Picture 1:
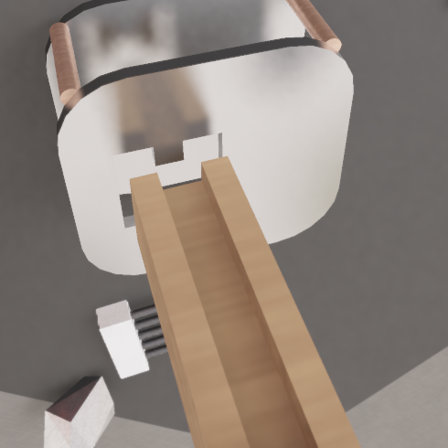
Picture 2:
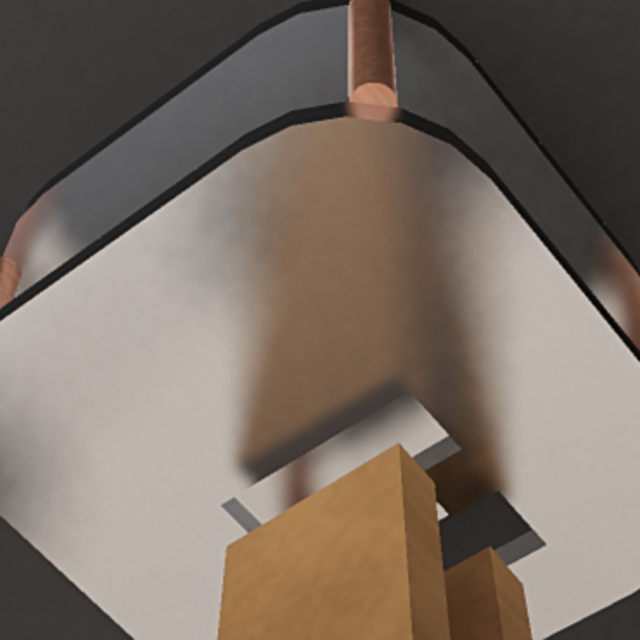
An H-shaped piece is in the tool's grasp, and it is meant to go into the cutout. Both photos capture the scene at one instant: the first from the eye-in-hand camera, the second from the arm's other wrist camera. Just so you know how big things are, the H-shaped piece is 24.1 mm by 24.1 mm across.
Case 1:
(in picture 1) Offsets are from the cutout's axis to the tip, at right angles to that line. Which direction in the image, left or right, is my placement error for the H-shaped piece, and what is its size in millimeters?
Right, 0.9 mm
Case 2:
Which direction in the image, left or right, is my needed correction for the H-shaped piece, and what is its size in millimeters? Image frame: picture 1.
Left, 0.9 mm
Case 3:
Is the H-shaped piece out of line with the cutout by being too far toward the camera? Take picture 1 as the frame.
Yes
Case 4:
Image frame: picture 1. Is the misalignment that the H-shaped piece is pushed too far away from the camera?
No
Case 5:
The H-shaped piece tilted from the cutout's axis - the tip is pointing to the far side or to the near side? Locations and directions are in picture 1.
Near side
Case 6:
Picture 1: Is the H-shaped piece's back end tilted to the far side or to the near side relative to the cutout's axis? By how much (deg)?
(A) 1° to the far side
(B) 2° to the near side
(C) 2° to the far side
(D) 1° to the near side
C
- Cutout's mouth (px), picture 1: (171, 182)
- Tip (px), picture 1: (181, 199)
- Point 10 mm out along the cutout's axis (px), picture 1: (180, 211)
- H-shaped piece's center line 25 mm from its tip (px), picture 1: (211, 284)
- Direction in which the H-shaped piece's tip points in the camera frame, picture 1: [-0.29, -0.63, 0.72]
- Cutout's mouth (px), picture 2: (383, 525)
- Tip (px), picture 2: (374, 565)
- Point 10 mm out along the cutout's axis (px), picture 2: (385, 583)
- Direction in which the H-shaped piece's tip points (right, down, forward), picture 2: [0.06, -0.44, 0.89]
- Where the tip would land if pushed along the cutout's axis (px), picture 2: (373, 524)
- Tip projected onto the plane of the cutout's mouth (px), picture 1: (174, 179)
